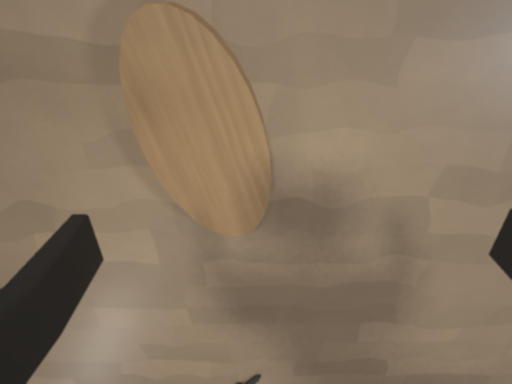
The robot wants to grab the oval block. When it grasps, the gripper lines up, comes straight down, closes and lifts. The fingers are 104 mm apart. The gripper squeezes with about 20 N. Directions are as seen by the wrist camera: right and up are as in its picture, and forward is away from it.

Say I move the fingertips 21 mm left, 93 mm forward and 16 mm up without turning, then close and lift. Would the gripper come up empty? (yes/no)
no

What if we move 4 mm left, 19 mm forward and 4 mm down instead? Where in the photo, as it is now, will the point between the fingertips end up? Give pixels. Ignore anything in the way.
(277, 240)

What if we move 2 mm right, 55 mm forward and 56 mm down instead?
(285, 350)

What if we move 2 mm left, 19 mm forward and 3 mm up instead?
(281, 219)

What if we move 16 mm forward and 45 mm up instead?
(290, 83)

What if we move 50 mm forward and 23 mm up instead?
(281, 163)

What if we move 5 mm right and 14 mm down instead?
(315, 288)

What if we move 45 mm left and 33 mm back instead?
(38, 263)

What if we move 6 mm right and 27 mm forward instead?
(303, 225)
